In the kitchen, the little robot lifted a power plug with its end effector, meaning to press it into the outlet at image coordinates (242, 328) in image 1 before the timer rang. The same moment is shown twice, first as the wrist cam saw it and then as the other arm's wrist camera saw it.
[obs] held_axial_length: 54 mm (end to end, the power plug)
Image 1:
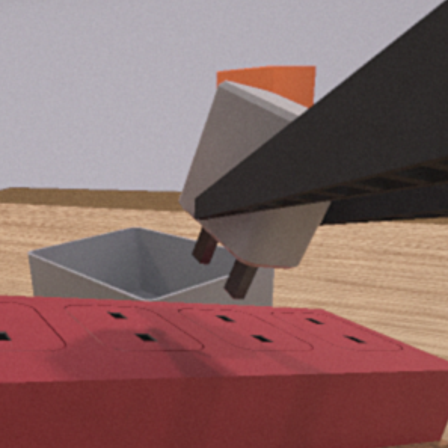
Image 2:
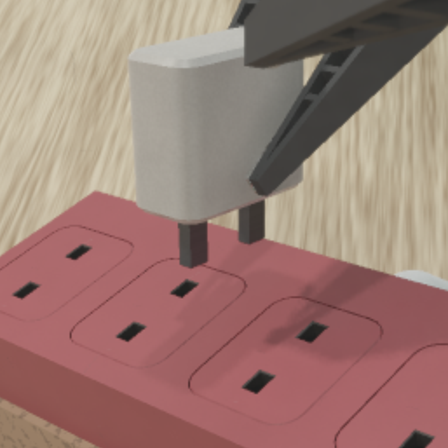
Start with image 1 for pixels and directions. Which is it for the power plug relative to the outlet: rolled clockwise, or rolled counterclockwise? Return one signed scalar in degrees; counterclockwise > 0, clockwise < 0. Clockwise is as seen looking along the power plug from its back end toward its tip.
0.0
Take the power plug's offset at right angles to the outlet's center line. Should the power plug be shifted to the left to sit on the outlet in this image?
No
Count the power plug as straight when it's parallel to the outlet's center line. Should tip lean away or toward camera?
toward
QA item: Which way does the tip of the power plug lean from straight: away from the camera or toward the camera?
The tip leans 12.6° away from the camera.
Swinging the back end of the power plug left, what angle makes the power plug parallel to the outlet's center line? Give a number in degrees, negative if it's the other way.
+9.5
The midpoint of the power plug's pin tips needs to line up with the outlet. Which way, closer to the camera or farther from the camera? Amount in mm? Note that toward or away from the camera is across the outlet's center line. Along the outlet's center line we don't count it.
21 mm farther
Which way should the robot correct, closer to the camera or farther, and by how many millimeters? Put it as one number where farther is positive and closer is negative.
+21 mm
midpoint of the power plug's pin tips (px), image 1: (215, 276)
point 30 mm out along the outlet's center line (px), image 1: (262, 247)
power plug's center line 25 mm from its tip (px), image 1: (245, 204)
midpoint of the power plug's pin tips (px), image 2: (223, 252)
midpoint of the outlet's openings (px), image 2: (158, 309)
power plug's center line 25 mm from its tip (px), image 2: (221, 159)
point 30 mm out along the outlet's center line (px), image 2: (130, 219)
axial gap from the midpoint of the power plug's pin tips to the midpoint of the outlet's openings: 20 mm
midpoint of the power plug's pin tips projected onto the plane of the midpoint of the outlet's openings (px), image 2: (239, 314)
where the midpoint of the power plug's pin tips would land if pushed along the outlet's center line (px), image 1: (202, 335)
